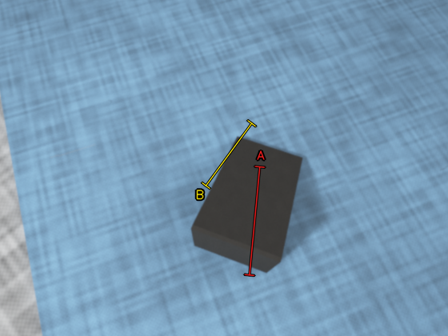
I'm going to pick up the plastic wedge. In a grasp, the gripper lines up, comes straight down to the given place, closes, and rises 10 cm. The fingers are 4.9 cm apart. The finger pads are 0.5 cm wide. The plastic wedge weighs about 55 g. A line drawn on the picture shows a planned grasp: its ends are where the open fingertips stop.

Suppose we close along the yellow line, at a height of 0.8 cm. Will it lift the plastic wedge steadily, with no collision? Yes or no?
No
